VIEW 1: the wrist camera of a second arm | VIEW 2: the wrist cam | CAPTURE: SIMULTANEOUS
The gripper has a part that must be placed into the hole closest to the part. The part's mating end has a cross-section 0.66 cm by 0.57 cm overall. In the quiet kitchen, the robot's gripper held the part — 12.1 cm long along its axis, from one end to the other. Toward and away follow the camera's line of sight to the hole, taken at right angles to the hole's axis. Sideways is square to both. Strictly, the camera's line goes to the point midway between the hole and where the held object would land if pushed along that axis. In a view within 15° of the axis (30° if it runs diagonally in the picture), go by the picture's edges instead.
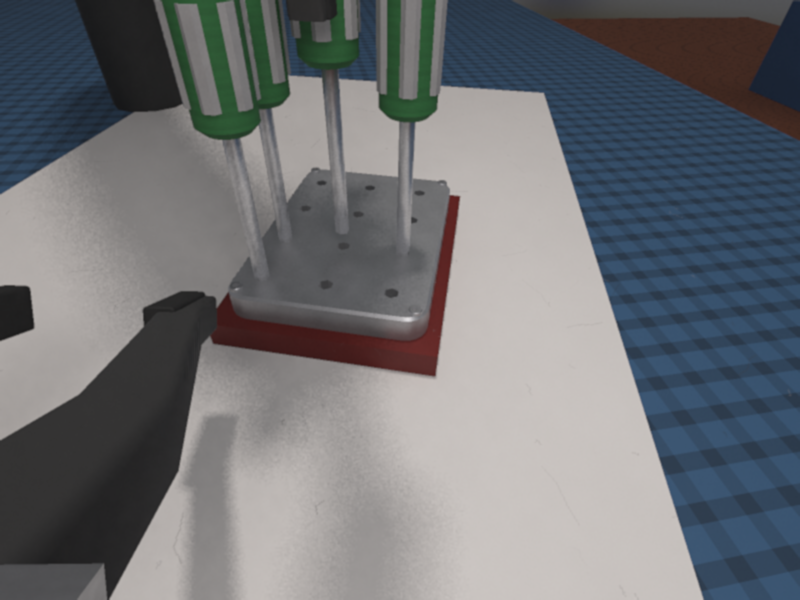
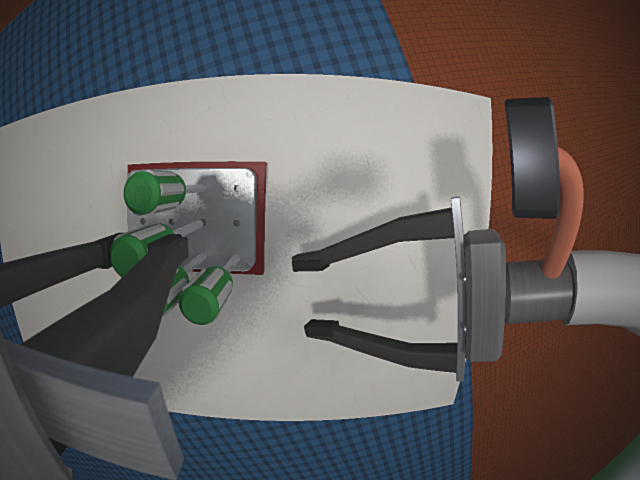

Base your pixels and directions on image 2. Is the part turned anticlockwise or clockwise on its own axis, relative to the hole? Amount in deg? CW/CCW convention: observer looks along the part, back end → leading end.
Can't tell exactly from this view: probably between 21° clockwise and 10° anticlockwise. I'd look again from closer, or from another side.

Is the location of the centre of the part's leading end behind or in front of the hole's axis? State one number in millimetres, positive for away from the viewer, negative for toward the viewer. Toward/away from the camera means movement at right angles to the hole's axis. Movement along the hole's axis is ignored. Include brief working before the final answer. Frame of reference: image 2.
Image 2: leading end at (199, 223), hole at (202, 222)
Image 1: leading end at (342, 231), hole at (343, 245)
Let g be the gap along the axis, d the offset away from image 2's camera, and s the offset downward in image 2
s ≈ 0.0 mm
In image 2 it looks 2.9 mm out along the axis: 0.34 g + 0.94 d = 2.9
In image 1 it looks 7.2 mm out along the axis: 0.82 g + 0.57 d - 0.06 s = 7.2
Solving: g = 8.9 mm, d = -0.1 mm
Answer: -0.1

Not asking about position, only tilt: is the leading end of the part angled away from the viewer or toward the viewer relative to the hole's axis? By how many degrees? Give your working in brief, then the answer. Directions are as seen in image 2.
If it were straight, the part would be seen about 20° from end-on
It's seen about 21° from end-on
Its back end leans 21 - 20 = 1° away from the viewer, so its leading end points toward the viewer
Answer: Toward, 1°
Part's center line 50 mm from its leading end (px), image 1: (334, 129)
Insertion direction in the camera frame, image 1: [-0.02, 0.75, 0.66]
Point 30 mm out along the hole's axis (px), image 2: (191, 227)
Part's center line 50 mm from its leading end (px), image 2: (177, 234)
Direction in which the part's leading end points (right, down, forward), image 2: [-0.07, -0.20, 0.98]
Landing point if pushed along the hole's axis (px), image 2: (203, 222)
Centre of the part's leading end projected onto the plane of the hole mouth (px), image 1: (343, 246)
